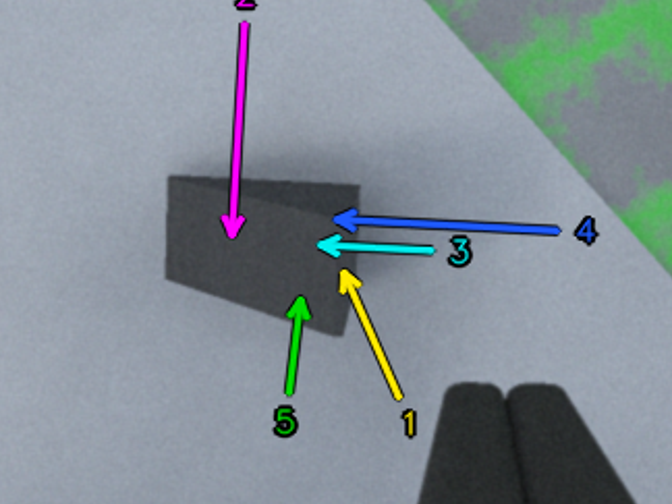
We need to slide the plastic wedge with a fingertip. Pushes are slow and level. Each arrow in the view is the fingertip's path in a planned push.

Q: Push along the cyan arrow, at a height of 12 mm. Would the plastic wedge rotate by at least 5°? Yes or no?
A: No
